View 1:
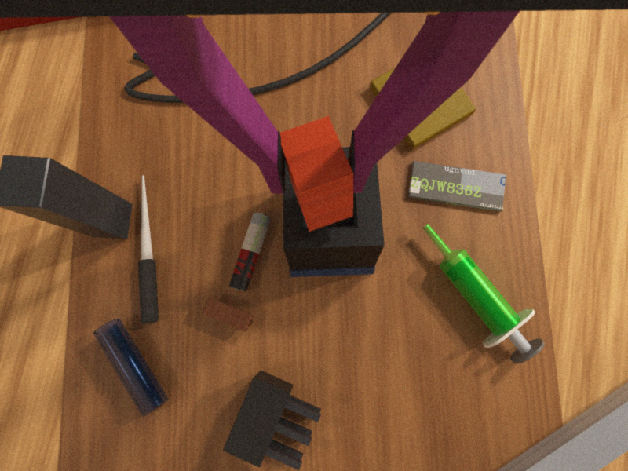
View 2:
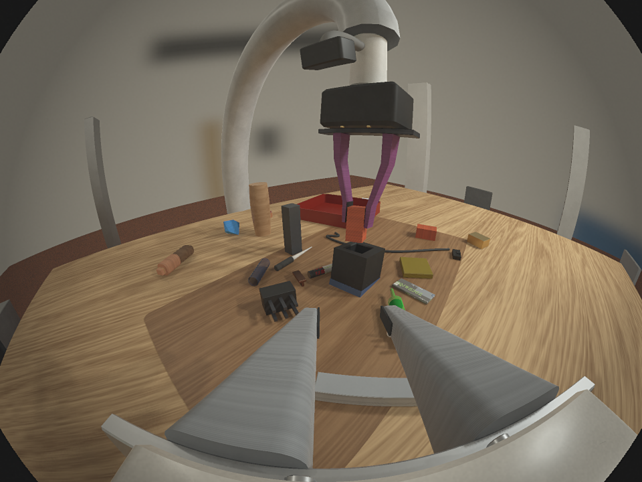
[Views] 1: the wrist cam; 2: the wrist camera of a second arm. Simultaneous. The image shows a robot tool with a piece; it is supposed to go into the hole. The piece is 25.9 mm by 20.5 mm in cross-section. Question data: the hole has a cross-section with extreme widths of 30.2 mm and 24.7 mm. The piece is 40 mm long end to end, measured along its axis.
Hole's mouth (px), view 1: [326, 196]
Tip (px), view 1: [321, 198]
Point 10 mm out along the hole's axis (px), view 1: [327, 187]
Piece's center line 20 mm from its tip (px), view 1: [318, 178]
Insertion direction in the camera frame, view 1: [0.02, 0.31, 0.95]
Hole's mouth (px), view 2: [359, 247]
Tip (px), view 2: [355, 239]
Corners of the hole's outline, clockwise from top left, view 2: [344, 247], [356, 242], [372, 247], [361, 253]
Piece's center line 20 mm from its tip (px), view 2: [357, 223]
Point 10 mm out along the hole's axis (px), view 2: [360, 240]
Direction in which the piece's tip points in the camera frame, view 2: [-0.05, 0.97, 0.26]
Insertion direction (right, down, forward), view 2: [-0.08, 0.95, 0.31]
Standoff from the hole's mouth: 11.2 mm
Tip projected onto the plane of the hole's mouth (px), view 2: [354, 248]
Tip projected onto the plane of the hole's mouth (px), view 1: [321, 207]
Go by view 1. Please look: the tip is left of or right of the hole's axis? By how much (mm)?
2.5 mm left
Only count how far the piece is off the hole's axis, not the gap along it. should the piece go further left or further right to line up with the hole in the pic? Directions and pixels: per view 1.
further right
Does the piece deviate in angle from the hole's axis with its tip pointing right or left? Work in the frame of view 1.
Right
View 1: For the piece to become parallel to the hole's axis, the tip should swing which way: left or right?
Left
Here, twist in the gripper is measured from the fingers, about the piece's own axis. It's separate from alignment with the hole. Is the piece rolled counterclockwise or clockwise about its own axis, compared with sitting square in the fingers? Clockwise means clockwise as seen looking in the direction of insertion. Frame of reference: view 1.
Counterclockwise
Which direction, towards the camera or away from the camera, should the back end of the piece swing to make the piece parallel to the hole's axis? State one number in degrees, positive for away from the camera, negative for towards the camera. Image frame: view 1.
-1
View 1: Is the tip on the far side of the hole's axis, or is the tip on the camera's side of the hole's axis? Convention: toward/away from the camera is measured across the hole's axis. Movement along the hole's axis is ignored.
Camera's side
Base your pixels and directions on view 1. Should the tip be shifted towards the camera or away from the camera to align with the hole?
Away
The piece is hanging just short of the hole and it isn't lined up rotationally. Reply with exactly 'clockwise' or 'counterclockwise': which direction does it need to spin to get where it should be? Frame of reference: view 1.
clockwise
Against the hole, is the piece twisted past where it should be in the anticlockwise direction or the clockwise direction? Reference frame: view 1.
anticlockwise
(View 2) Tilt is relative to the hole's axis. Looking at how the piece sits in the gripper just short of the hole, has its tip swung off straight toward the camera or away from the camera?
Its tip has swung 3° toward the camera.
